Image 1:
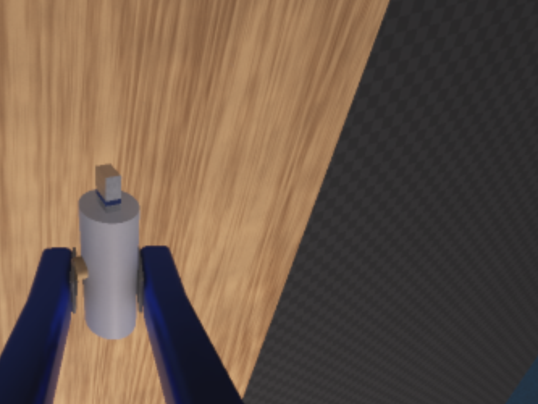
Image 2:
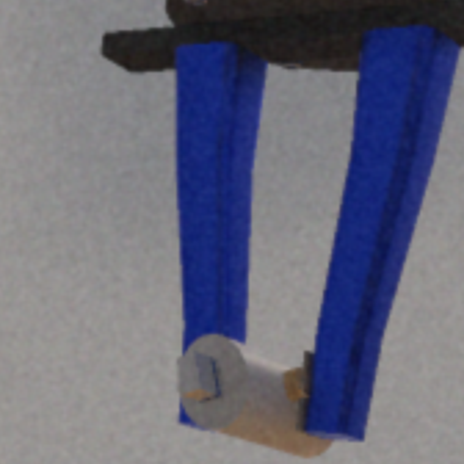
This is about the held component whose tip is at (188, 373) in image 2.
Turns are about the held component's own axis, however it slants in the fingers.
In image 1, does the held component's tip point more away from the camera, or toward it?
toward
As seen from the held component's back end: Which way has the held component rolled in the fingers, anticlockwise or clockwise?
clockwise
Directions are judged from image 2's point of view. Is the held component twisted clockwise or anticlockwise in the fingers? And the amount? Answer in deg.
19 deg anticlockwise
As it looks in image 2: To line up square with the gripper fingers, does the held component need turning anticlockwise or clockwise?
clockwise
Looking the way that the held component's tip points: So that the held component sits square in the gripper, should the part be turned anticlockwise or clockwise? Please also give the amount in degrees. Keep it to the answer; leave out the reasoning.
19 deg anticlockwise
